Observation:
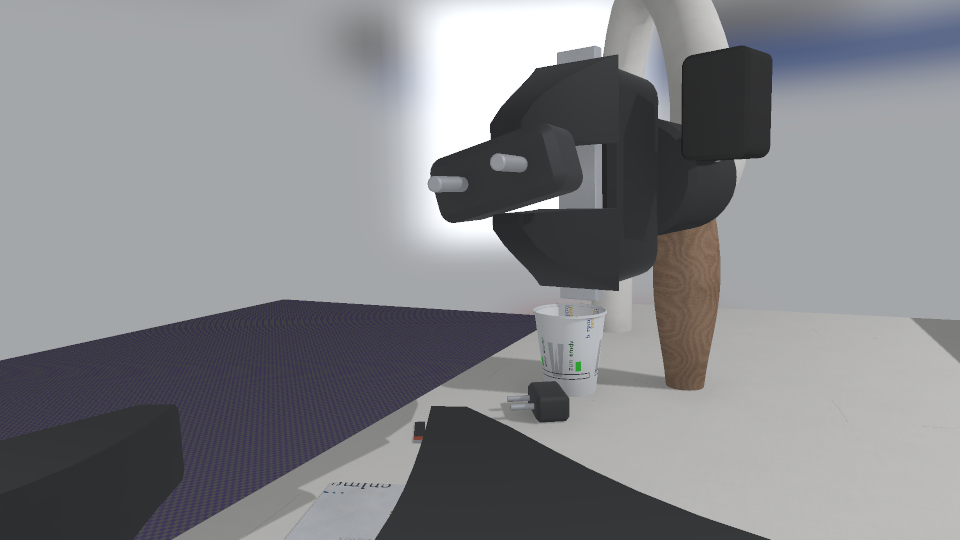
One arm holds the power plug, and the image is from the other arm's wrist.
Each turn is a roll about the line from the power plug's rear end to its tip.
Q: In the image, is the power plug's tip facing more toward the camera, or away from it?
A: toward
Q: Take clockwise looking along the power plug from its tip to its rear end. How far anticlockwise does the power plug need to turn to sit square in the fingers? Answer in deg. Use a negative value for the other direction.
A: -15
